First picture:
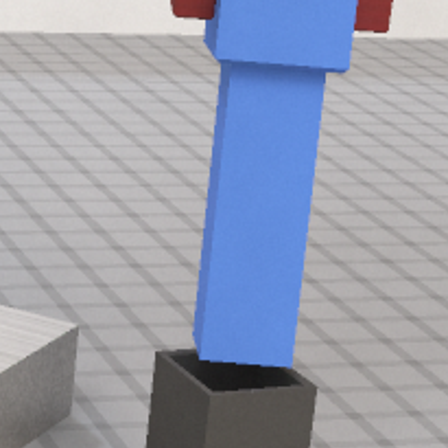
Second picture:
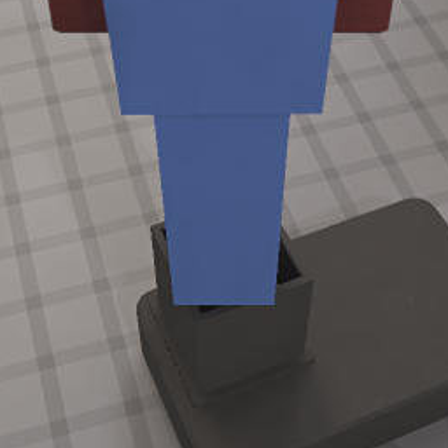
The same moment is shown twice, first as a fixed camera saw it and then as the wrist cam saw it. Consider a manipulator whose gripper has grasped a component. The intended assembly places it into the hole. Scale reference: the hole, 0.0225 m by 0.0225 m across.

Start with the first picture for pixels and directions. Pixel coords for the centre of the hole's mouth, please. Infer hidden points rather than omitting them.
[235, 368]
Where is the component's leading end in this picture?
[241, 351]
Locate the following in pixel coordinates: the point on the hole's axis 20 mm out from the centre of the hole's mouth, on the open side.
[245, 283]
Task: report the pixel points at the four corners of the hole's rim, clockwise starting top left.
[167, 353], [255, 347], [305, 383], [214, 391]
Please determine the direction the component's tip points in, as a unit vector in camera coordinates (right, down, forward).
[-0.08, 0.97, 0.21]
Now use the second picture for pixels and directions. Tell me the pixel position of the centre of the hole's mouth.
[230, 252]
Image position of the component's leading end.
[223, 261]
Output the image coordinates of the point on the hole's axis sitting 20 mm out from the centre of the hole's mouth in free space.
[230, 193]
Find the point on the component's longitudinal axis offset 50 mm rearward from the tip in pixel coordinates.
[222, 110]
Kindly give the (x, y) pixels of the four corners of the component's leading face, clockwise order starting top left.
[176, 220], [270, 219], [274, 304], [174, 305]
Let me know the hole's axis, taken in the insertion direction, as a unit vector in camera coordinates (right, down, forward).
[0.00, 0.65, 0.76]
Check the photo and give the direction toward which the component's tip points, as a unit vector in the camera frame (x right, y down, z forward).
[0.01, 0.59, 0.81]
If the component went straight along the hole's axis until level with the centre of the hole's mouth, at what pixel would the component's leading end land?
[223, 268]
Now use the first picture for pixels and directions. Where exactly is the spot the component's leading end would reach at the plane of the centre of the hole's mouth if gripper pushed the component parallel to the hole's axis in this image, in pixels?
[239, 362]
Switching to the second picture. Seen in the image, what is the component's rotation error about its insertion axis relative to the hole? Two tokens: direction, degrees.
clockwise 23
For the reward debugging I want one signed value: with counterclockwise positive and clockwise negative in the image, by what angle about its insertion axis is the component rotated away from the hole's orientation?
-23°
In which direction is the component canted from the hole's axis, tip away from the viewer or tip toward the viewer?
away
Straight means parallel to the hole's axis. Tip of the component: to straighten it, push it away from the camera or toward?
Toward
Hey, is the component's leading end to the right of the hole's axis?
no
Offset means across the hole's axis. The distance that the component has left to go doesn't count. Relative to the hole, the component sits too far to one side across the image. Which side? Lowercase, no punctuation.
left
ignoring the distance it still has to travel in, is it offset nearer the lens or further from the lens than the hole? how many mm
nearer the lens, 4.2 mm
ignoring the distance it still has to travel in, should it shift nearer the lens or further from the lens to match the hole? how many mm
further from the lens, 4.2 mm
